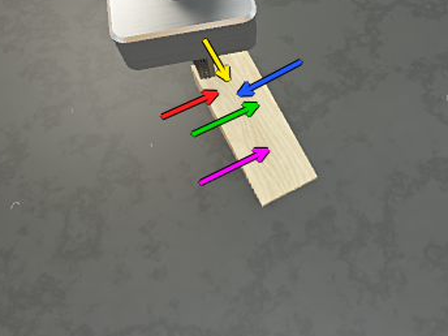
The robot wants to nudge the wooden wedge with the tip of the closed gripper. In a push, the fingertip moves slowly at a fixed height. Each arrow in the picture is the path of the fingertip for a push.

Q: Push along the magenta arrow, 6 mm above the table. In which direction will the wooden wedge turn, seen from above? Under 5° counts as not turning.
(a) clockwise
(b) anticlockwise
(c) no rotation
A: b
